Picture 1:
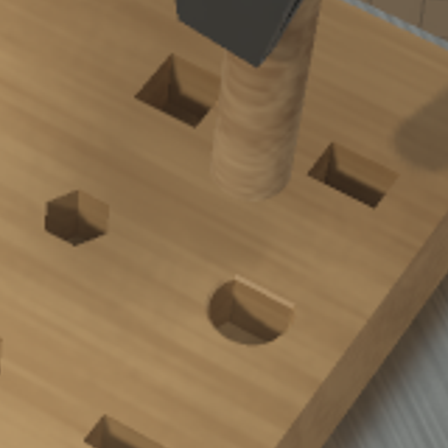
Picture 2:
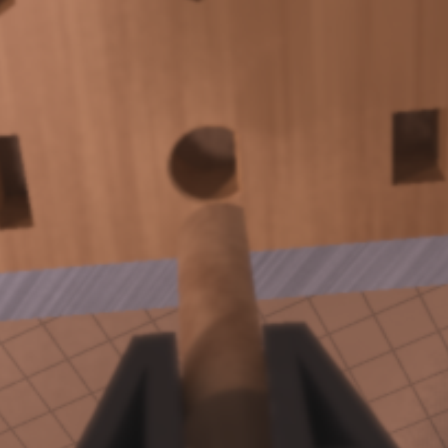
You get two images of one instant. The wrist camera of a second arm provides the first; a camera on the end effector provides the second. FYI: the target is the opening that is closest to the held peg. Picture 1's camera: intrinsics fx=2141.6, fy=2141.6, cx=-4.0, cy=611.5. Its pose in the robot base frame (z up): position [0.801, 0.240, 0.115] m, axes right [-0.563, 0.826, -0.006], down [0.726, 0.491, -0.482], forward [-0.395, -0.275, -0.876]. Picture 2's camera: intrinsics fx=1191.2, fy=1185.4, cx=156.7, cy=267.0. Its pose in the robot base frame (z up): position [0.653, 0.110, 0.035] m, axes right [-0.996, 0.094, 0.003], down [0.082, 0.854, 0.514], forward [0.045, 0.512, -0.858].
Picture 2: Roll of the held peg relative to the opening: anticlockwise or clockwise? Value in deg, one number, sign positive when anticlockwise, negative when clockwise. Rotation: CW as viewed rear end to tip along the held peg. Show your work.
Across its tip, its midline runs from (186, 244) to (254, 238)
Matched to the opening, that would run from (186, 244) to (254, 238)
So it's rolled about 0°
So: 0

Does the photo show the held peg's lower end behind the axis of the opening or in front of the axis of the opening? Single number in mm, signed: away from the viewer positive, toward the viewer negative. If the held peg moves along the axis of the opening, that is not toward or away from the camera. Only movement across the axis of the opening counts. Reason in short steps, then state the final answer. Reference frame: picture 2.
Picture 2: tip at (220, 241), opening at (211, 165)
Picture 1: tip at (250, 169), opening at (250, 308)
Let g be the gap along the axis, d the offset away from picture 2's camera, and s the offset to the right in picture 2
s ≈ 0.1 mm
In picture 2 it looks 8.1 mm out along the axis: 0.44 g + 0.9 d = 8.1
In picture 1 it looks 15.5 mm out along the axis: 0.61 g - 0.31 d + 0.73 s = 15.5
Solving: g = 23.9 mm, d = -2.7 mm
So: -2.7

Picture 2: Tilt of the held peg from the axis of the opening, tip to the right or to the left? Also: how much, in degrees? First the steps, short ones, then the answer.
Tip at (220, 241)
30 mm back along its center line: (237, 418)
If it were straight, that would be at (237, 418)
The difference has a component of 0.0 px to the right
At about 11.97 px/mm, that's 0.0 / 11.97 = 0.0 mm
Its rear end leans asin(0.0 / 30) = 0° that way
So: 0°
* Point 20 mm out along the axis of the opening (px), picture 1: (267, 203)
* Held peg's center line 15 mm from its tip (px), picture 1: (264, 76)
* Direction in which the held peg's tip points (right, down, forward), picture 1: [0.01, 0.48, 0.88]
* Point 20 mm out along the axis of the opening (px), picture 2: (219, 245)
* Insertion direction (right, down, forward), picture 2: [0.00, -0.51, 0.86]
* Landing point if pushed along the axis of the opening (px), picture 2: (210, 145)
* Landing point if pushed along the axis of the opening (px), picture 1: (231, 297)

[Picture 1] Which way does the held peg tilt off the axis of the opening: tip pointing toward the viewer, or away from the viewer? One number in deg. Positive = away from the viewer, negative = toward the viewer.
0
